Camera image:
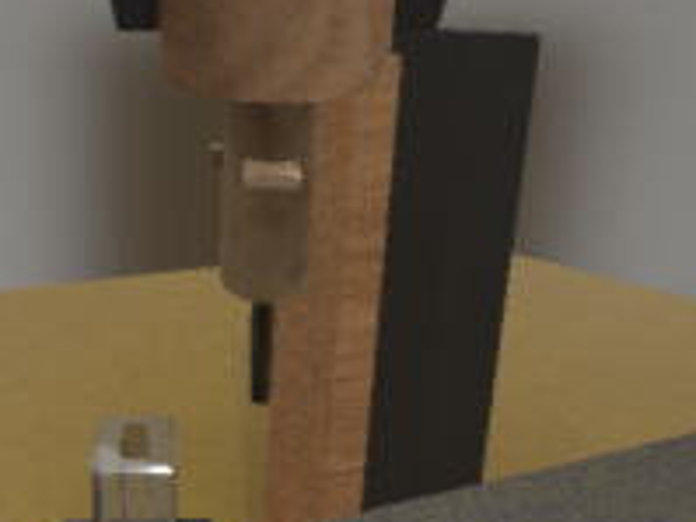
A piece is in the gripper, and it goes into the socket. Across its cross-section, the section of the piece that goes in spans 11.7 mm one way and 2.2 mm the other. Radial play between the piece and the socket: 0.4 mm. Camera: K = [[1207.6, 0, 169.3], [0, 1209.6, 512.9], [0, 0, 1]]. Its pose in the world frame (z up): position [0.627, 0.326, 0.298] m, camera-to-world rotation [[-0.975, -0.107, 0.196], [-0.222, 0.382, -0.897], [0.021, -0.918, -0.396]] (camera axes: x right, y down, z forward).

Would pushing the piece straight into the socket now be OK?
Not yet. Swing the piece's rear end 7 degrees further from the camera, pivoting on its tip. Roll it 4 degrees anticlockwise, as seen from its rear end. Move the piece 14 mm to the left and 3 mm further from the camera. Then push it straight in.
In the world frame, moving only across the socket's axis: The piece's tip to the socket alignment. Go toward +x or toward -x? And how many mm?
+x, 14 mm
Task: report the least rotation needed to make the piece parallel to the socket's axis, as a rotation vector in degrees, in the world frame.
[7, 2, 0]
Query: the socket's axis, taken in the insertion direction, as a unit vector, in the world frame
[-0.03, 0.00, -1.00]
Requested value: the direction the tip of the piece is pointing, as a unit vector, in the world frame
[0.01, -0.12, -0.99]
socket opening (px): (134, 440)
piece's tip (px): (259, 382)
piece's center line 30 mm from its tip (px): (271, 96)
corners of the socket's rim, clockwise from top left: (122, 423), (147, 423), (147, 459), (120, 459)
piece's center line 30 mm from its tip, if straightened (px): (264, 90)
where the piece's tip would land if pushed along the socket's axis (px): (258, 448)
